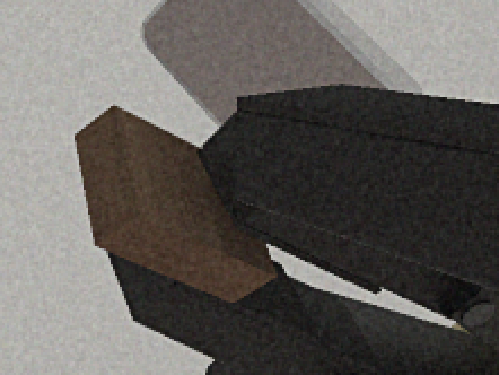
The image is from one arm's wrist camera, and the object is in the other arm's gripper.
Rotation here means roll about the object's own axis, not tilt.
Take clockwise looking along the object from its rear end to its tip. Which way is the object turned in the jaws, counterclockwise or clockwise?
counterclockwise
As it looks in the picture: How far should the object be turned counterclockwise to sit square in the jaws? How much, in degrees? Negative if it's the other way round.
+11
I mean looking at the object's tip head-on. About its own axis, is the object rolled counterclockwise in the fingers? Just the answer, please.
no
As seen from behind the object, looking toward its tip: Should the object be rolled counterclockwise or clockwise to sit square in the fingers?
clockwise
